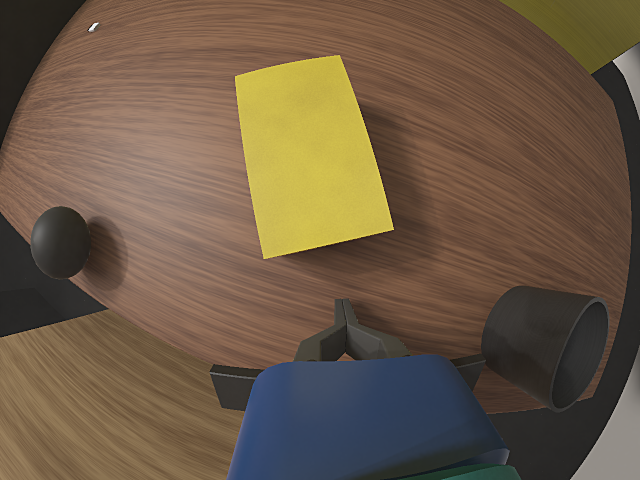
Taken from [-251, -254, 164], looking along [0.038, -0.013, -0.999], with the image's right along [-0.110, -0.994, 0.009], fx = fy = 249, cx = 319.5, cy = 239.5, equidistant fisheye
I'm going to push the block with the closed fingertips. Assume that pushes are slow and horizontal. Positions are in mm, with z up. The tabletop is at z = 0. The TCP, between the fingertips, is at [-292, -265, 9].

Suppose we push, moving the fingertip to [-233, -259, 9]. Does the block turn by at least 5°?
No

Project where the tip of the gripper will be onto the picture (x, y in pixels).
[321, 220]

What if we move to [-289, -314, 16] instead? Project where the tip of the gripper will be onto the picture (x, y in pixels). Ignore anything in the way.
[417, 298]

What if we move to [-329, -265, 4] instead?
[345, 360]

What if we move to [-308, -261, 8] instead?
[338, 334]
